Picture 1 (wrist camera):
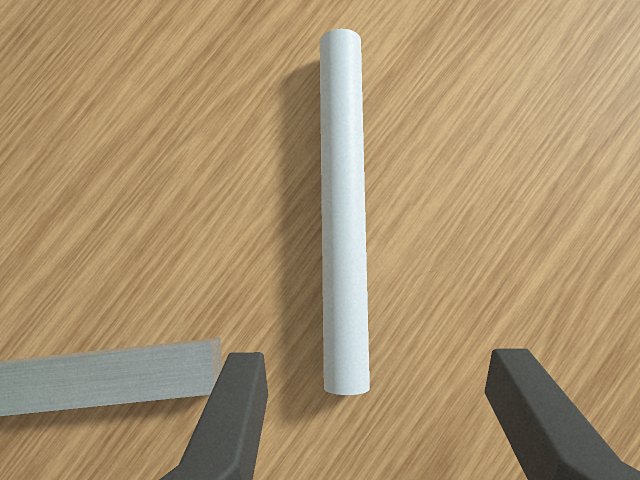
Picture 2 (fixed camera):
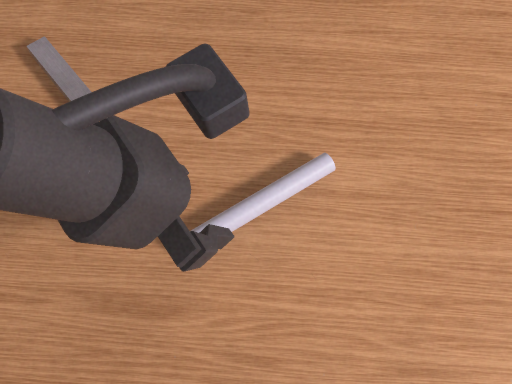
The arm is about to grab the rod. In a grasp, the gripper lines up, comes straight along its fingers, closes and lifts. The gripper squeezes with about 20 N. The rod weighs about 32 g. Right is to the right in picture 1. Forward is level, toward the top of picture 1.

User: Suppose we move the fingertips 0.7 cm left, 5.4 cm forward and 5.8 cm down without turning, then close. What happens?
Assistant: It's held firmly, and lifts cleanly.

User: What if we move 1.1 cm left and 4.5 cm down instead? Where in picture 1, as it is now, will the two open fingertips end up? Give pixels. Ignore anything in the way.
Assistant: (257, 344) and (404, 342)
